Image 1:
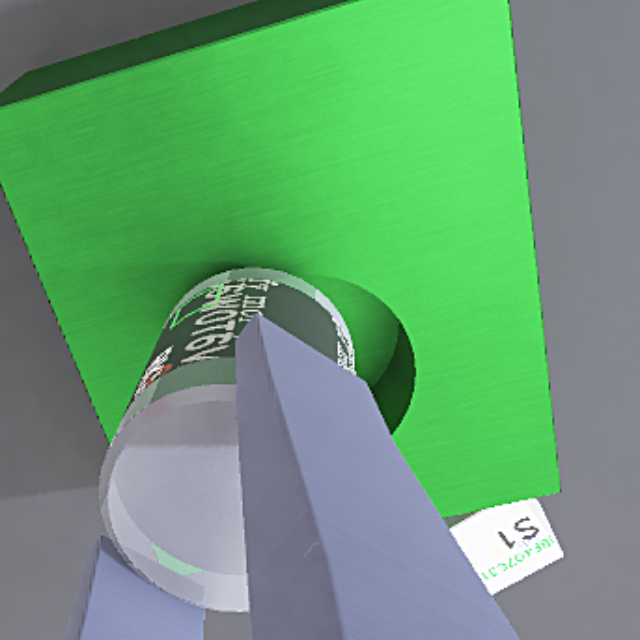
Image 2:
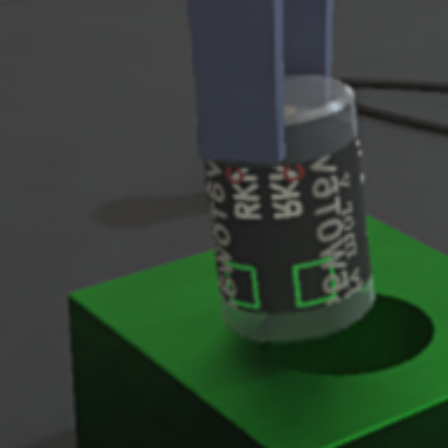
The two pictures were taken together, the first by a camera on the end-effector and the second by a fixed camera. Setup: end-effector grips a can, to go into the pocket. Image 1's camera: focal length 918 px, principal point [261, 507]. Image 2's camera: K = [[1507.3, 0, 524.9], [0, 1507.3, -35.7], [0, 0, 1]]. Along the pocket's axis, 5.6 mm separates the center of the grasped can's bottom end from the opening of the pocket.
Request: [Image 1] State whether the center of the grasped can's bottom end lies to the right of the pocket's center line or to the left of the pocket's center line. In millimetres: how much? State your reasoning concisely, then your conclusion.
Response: Leading end at [256, 361], pocket at [305, 381]
Gap along the axis ≈ 5.6 mm
Pushed straight in, it lands at [256, 351]
Its miss has a component of 46.7 px to the left
Scale that way ≈ 4.08 px/mm
Offset = 46.7 / 4.08 = 11.4 mm
So: 11.4 mm left
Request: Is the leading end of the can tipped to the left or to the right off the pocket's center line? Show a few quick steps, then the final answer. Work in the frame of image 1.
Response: Leading end at [256, 361]
50 mm back along its center line: [238, 460]
If it were straight, that would be at [257, 471]
The difference has a component of 18.5 px to the left
At about 5.21 px/mm, that's 18.5 / 5.21 = 3.6 mm
Its rear end leans asin(3.6 / 50) = 4° that way, so its leading end points to the right
So: Right
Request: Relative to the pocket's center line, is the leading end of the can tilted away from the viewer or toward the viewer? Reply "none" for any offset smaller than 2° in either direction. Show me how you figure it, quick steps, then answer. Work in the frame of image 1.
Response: Leading end at [256, 361]
50 mm back along its center line: [238, 460]
If it were straight, that would be at [257, 471]
The difference has a component of 12.6 px toward the viewer
At about 4.47 px/mm, that's 12.6 / 4.47 = 2.8 mm
Its rear end leans asin(2.8 / 50) = 3° that way, so its leading end points away from the viewer
So: Away
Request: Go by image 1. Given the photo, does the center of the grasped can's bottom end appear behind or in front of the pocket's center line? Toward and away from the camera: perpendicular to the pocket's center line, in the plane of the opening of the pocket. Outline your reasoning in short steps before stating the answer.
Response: Image 1: leading end at [256, 361], pocket at [305, 381]
Image 2: leading end at [299, 310], pocket at [345, 331]
Let g be the gap along the axis, d the offset away from image 1's camera, and s the offset to the right in image 1
s ≈ -11.4 mm
In image 1 it looks -6.1 mm out along the axis: 0.44 g + 0.9 d + 0.05 s = -6.1
In image 2 it looks 6.7 mm out along the axis: 0.89 g - 0.42 d + 0.18 s = 6.7
Solving: g = 5.6 mm, d = -8.9 mm
So: In front
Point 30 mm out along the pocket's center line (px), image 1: [311, 442]
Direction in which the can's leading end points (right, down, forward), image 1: [0.07, -0.51, 0.86]
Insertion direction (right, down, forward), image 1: [-0.01, -0.56, 0.83]
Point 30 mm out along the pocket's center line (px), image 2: [344, 240]
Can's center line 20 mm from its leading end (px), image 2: [292, 250]
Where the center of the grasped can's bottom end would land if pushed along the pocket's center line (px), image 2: [299, 327]
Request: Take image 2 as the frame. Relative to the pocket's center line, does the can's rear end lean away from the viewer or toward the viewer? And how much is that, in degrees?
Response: 1° away
